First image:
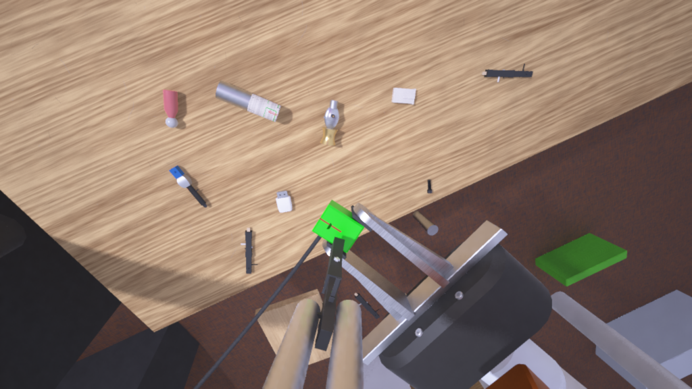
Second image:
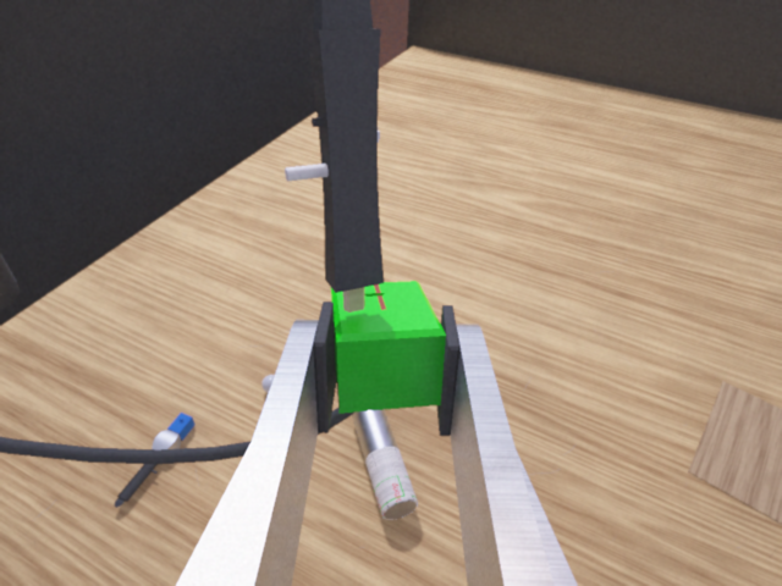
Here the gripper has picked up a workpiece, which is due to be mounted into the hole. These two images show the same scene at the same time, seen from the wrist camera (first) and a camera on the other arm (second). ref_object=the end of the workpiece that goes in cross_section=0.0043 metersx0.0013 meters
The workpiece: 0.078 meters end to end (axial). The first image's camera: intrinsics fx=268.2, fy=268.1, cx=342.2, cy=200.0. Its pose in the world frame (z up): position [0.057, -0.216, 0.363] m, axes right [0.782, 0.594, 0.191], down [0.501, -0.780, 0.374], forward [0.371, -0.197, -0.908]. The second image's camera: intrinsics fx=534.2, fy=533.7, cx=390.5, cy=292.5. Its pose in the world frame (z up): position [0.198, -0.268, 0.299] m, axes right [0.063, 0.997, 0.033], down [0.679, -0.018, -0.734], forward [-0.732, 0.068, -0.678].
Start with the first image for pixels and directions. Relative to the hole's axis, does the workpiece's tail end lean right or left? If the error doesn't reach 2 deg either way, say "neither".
right
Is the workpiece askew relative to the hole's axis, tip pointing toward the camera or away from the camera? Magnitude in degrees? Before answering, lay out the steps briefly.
If it were straight, the workpiece would be seen about 20° from end-on
It's seen about 23° from end-on
Its tail end leans 23 - 20 = 3° away from the camera, so its tip points toward the camera
So: 3 deg toward
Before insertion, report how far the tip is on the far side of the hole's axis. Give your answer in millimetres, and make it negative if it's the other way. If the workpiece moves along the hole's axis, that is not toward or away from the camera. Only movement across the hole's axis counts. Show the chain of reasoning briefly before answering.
The first image: tip at [338, 241], hole at [329, 226]
The second image: tip at [355, 309], hole at [374, 294]
Let g be the gap along the axis, d the offset away from the first image's camera, and s the offset to the right in the first image
s ≈ 7.8 mm
In the first image it looks 5.8 mm out along the axis: 0.31 g + 0.95 d - 0.08 s = 5.8
In the second image it looks -2.8 mm out along the axis: 0.92 g - 0.13 d - 0.38 s = -2.8
Solving: g = 1.1 mm, d = 6.4 mm
So: +6.4
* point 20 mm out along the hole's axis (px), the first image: [324, 237]
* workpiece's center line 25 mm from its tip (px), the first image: [335, 260]
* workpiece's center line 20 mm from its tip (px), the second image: [351, 207]
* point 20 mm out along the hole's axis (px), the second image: [374, 198]
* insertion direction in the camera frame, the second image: [-0.01, 0.92, 0.39]
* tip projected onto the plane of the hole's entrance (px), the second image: [355, 314]
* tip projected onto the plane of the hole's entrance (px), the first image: [338, 240]
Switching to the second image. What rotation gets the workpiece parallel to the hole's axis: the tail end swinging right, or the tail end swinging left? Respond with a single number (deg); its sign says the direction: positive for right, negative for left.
+1
